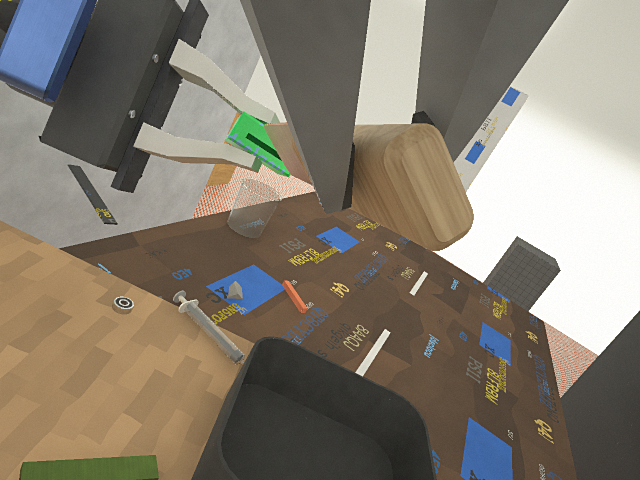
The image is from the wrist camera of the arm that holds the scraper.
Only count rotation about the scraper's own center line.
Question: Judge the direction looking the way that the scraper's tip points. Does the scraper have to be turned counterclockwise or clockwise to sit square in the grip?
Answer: clockwise
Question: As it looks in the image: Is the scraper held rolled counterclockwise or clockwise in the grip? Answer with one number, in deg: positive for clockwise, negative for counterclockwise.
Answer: -15.5
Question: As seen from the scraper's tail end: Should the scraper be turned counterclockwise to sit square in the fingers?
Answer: no
